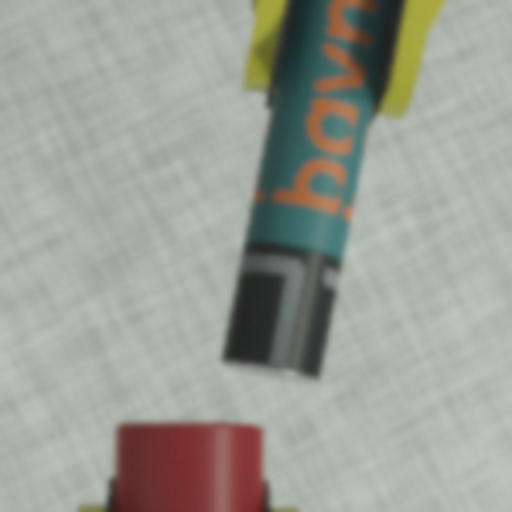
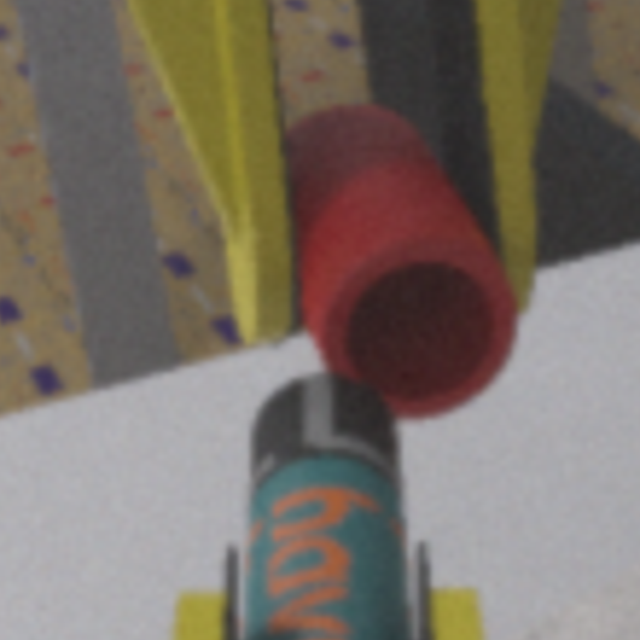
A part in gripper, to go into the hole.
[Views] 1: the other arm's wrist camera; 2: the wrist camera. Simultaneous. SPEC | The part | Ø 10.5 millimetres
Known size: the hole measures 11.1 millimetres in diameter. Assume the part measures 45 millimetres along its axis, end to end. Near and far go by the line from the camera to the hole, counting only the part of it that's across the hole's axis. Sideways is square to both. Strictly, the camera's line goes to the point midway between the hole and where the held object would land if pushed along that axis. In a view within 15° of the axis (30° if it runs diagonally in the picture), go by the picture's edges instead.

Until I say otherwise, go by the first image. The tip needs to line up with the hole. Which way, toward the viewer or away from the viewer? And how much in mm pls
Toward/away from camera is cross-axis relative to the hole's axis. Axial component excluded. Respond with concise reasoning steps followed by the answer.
The first image: tip at (269, 373), hole at (190, 424)
The second image: tip at (325, 436), hole at (420, 332)
Let g be the gap along the axis, d the offset away from the first image's camera, and s the offset to the right in the first image
s ≈ 7.9 mm
In the first image it looks 5.3 mm out along the axis: 1.0 g - 0.04 d = 5.3
In the second image it looks 3.5 mm out along the axis: 0.48 g + 0.79 d - 0.39 s = 3.5
Solving: g = 5.5 mm, d = 5.0 mm
Answer: 5.0 mm toward
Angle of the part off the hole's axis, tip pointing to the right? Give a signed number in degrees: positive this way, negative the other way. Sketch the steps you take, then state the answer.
Tip at (269, 373)
30 mm back along its center line: (325, 90)
If it were straight, that would be at (273, 85)
The difference has a component of 51.9 px to the right
At about 9.7 px/mm, that's 51.9 / 9.7 = 5.4 mm
Its tail end leans asin(5.4 / 30) = 10° that way, so its tip points to the left
Answer: -10
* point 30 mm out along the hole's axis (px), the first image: (195, 125)
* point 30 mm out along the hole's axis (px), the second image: (527, 539)
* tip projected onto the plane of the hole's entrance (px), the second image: (311, 401)
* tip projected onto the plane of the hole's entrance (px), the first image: (268, 427)
